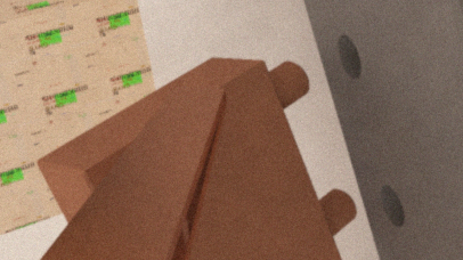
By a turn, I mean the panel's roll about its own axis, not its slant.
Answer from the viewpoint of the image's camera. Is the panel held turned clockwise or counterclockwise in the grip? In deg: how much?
counterclockwise, 21 deg
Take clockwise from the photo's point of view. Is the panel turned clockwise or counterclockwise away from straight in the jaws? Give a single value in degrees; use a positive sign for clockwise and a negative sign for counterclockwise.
-21
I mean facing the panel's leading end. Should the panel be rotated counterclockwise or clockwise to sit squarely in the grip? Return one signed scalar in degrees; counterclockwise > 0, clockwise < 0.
21
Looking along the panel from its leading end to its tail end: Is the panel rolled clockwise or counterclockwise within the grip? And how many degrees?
clockwise, 21 deg
